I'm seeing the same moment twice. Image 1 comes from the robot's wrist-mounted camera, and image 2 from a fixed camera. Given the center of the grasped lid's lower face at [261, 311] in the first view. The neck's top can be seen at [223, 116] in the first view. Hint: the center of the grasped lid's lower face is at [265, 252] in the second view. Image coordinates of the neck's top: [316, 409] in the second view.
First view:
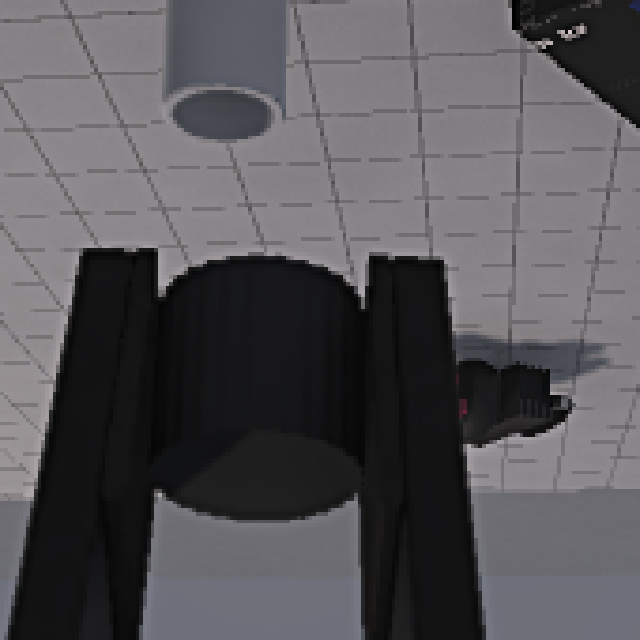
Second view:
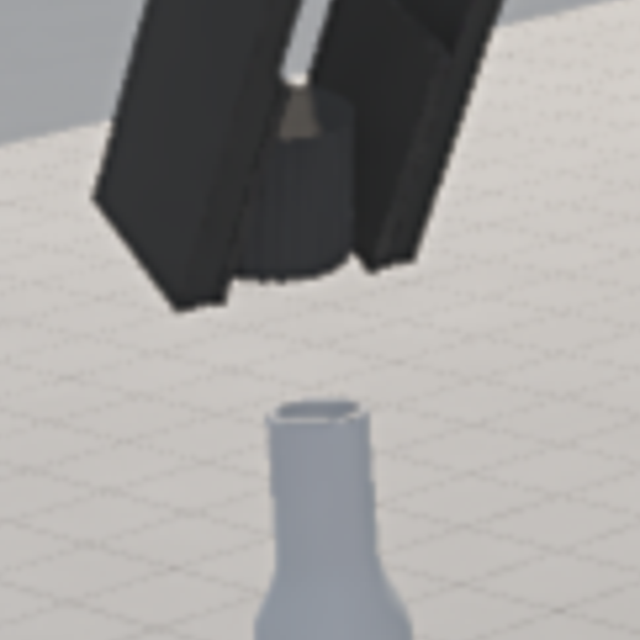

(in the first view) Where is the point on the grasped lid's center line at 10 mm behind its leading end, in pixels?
[258, 421]
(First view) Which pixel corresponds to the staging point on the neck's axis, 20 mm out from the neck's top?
[216, 345]
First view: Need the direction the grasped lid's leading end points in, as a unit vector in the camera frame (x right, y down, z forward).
[0.02, -0.91, 0.42]
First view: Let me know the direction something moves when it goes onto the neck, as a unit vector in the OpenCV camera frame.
[0.02, -0.97, 0.25]
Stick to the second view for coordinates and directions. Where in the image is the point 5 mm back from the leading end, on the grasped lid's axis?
[266, 205]
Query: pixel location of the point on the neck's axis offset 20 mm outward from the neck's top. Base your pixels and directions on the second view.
[303, 213]
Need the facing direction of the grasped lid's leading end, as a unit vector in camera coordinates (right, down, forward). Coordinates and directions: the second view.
[-0.03, 0.93, 0.35]
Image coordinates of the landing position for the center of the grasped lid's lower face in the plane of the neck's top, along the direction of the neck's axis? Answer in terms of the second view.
[276, 413]
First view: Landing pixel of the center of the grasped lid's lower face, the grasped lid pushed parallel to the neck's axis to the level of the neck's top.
[265, 128]
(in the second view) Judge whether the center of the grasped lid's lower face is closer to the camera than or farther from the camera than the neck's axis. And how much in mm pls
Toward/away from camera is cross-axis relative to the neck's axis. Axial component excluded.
Closer, 0.3 mm
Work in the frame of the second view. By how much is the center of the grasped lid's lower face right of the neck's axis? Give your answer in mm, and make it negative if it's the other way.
-4.0
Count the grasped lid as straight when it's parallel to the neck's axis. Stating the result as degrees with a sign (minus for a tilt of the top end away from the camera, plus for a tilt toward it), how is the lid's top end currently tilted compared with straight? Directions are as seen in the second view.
+8°
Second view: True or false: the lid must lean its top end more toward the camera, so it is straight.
False
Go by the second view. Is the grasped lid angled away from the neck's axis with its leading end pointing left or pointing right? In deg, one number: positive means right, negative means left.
-6
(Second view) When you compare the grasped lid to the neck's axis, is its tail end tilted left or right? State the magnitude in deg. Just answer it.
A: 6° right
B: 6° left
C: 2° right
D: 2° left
A
